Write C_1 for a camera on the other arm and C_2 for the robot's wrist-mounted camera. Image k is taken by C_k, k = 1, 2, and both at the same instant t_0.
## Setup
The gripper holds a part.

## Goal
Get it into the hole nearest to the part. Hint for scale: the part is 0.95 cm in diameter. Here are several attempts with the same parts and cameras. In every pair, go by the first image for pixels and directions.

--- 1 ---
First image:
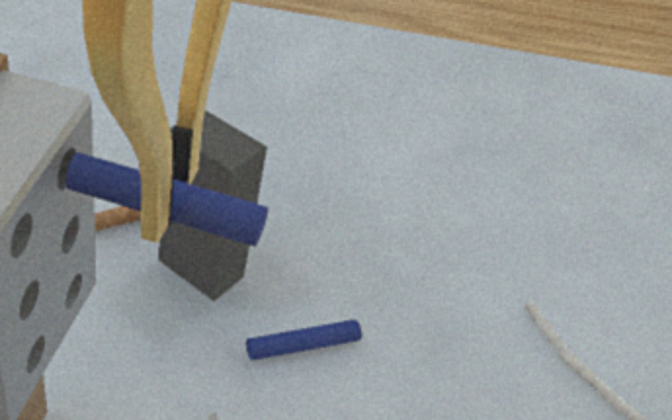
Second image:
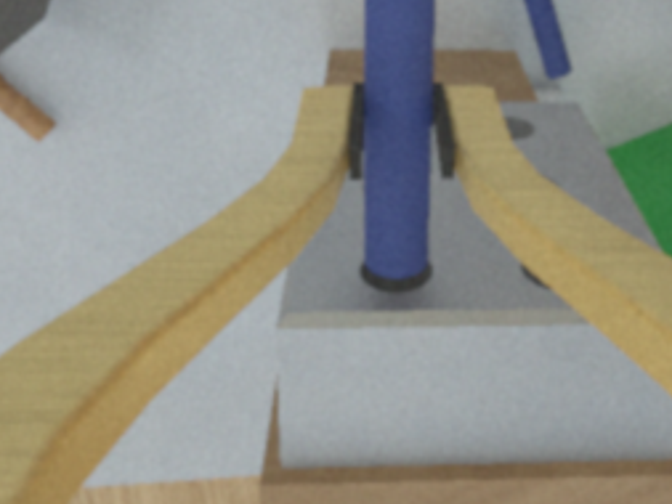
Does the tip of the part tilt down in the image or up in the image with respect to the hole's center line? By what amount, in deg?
0.0°
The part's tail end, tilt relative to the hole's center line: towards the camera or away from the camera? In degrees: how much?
0.0°
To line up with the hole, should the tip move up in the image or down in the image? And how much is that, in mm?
0 mm
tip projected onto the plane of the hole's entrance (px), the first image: [67, 168]

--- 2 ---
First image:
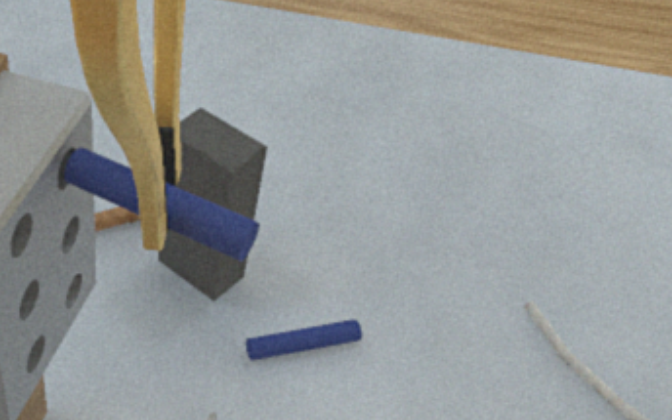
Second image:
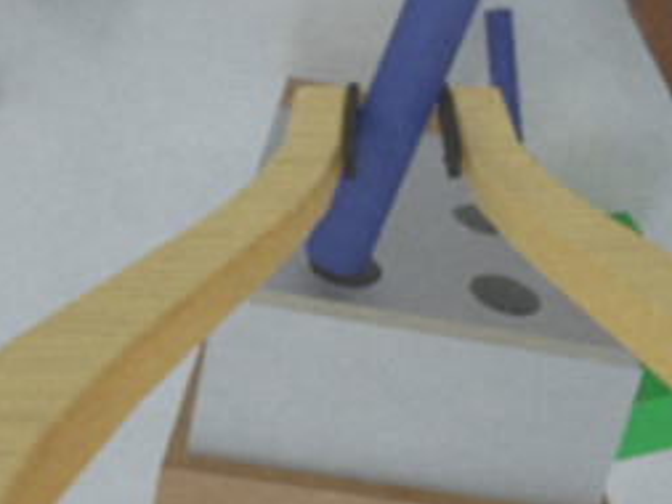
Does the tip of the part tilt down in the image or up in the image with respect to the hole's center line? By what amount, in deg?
up, 6.5°
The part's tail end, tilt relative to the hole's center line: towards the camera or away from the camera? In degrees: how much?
towards, 6.3°
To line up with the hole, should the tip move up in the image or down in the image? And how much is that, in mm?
down, 1 mm
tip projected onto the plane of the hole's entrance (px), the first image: [70, 163]

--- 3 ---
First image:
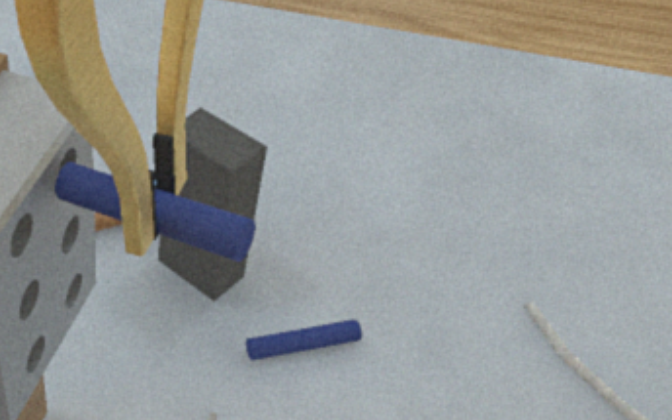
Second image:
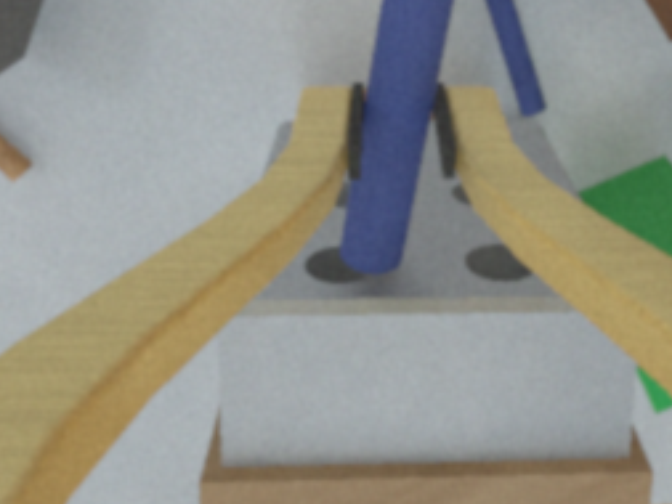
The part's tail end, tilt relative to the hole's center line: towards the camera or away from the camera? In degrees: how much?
towards, 11.4°
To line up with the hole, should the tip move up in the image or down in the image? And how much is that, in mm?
up, 3 mm
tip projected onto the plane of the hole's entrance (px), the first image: [58, 178]
